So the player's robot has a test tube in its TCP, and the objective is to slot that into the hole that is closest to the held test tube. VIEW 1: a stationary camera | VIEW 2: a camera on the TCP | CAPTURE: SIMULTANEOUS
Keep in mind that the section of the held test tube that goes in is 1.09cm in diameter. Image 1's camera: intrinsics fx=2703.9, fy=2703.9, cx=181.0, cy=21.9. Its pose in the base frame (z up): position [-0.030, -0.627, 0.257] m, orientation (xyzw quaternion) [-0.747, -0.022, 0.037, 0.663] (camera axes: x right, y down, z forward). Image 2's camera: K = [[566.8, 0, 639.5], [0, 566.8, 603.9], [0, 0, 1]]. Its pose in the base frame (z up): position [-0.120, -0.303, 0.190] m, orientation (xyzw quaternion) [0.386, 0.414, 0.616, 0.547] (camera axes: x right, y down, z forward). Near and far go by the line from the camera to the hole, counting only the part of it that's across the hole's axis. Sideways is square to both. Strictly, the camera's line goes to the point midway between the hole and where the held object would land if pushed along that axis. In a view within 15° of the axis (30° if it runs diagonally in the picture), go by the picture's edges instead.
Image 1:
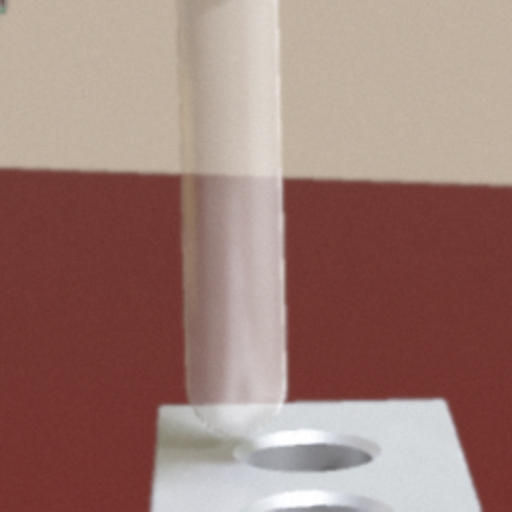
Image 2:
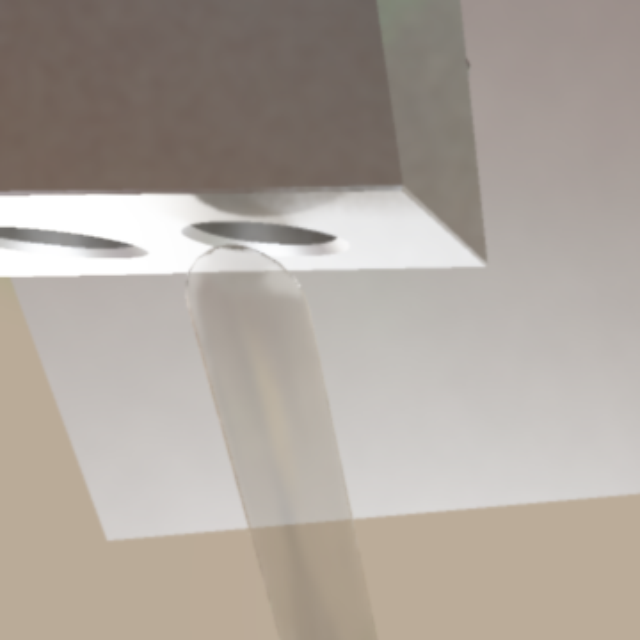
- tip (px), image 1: [237, 433]
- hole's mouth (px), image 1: [307, 451]
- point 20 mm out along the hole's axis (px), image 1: [303, 273]
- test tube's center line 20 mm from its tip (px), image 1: [233, 255]
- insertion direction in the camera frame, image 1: [0.03, 0.99, 0.12]
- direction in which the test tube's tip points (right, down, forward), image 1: [0.03, 0.99, 0.12]
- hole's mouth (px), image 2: [270, 240]
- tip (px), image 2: [236, 246]
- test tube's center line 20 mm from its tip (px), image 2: [285, 449]
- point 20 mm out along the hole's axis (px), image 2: [310, 425]
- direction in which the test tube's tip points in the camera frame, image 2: [-0.02, -0.93, -0.36]
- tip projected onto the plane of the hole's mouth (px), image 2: [230, 222]
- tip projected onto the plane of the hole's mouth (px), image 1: [237, 451]
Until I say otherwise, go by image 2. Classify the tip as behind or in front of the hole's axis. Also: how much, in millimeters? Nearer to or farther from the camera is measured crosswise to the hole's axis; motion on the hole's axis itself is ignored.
7.0 mm in front
